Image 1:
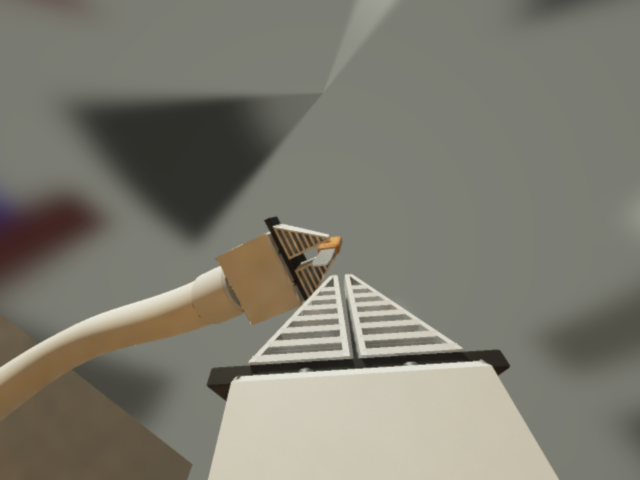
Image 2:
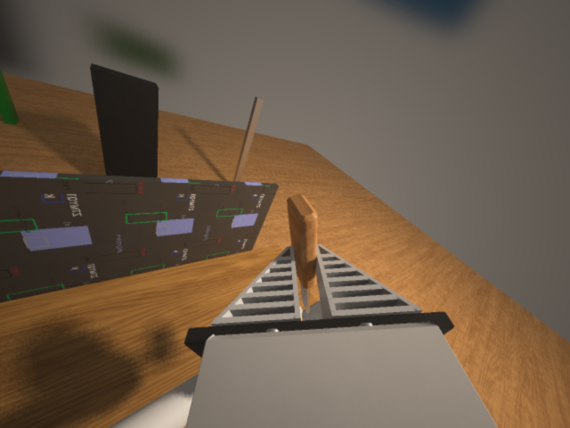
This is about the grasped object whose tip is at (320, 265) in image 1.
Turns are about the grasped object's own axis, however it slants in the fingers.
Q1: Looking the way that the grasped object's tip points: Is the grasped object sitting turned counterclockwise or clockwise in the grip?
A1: Counterclockwise
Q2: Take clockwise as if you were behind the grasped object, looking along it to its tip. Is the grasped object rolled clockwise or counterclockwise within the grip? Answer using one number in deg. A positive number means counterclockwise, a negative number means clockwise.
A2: 17
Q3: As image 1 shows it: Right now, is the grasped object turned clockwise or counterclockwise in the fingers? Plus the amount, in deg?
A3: Clockwise, 17°
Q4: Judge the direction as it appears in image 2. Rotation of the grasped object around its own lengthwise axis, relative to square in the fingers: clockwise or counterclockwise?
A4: Counterclockwise
